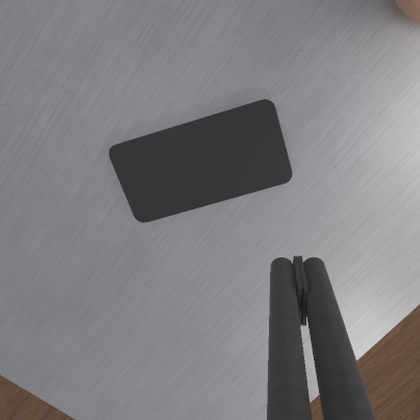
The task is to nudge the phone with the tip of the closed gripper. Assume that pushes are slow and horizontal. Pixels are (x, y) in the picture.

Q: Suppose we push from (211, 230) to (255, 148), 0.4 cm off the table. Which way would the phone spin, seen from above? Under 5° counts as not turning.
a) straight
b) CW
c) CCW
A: c
